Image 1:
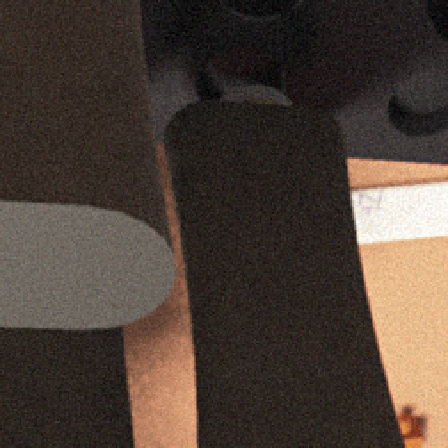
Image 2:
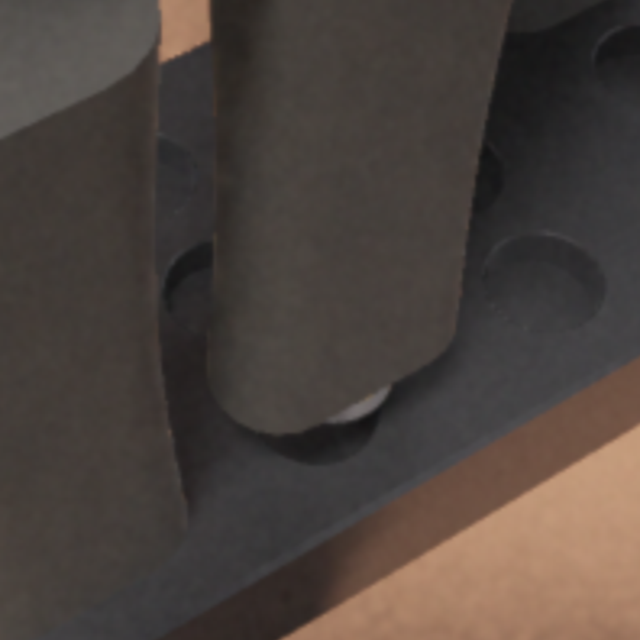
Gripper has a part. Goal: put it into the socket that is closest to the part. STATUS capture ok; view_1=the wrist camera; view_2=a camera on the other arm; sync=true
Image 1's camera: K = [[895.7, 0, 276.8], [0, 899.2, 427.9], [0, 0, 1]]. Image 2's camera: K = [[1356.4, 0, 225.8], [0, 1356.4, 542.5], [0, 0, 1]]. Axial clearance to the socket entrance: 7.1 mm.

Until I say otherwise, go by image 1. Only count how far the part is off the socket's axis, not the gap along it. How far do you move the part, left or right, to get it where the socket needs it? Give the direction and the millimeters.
1.1 mm left
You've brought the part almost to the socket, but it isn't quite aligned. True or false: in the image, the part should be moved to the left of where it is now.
True
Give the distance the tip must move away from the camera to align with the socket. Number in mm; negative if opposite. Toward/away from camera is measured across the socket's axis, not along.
-0.6
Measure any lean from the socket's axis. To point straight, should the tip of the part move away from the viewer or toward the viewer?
toward
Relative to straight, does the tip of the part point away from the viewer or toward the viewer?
away
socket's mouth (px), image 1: (240, 87)
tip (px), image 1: (251, 119)
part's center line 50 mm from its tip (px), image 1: (290, 376)
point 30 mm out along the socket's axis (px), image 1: (258, 227)
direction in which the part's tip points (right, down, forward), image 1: [-0.12, -0.85, 0.51]
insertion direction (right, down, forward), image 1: [-0.11, -0.87, 0.48]
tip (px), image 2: (330, 371)
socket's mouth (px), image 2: (315, 408)
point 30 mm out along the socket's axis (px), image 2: (335, 246)
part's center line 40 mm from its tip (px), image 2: (355, 104)
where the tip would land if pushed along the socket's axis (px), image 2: (325, 404)
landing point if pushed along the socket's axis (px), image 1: (247, 88)
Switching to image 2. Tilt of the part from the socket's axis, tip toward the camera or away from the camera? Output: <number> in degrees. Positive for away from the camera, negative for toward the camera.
-2
